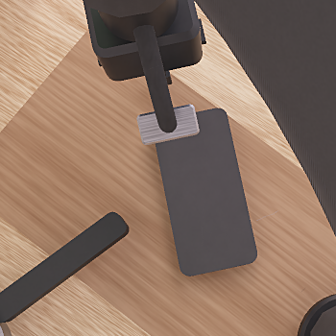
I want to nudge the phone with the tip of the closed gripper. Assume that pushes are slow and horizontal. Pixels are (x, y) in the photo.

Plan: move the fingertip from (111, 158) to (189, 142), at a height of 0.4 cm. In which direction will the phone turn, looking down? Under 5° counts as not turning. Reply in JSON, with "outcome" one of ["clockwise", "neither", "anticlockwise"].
{"outcome": "clockwise"}
